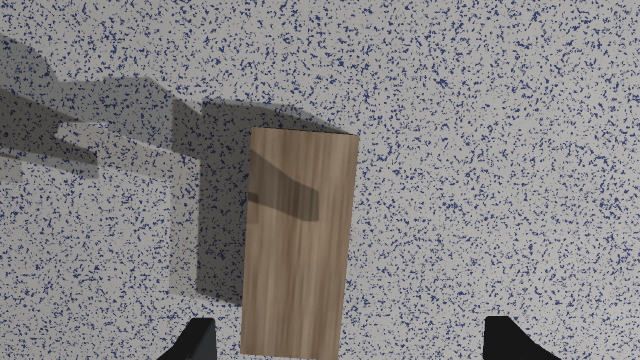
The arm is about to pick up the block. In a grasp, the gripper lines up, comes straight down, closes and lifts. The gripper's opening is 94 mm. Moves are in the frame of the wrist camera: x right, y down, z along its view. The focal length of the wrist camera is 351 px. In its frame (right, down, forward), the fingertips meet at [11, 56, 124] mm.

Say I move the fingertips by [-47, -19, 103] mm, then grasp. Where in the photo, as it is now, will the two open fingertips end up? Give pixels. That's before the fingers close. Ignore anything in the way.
[191, 236] and [336, 236]

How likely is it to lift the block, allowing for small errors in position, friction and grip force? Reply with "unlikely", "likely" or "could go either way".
unlikely

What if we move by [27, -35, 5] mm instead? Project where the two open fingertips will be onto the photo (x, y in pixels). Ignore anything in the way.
[295, 236] and [550, 234]

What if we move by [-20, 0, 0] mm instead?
[159, 339] and [425, 337]

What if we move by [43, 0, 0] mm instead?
[339, 339] and [606, 337]

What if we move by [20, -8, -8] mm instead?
[269, 326] and [554, 324]
